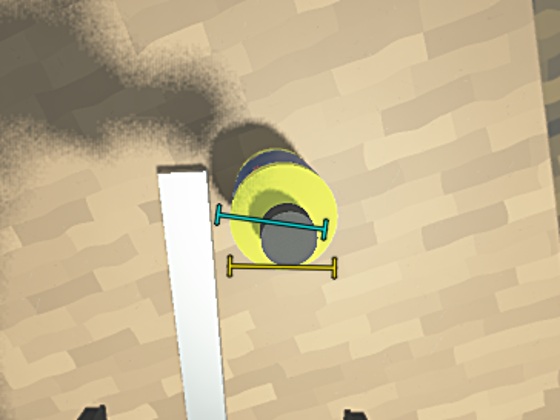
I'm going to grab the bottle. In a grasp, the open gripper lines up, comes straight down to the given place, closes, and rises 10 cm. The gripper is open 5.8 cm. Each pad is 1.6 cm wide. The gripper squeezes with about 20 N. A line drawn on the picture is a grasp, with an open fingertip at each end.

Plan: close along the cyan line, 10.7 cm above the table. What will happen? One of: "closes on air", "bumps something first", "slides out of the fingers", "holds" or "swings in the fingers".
holds
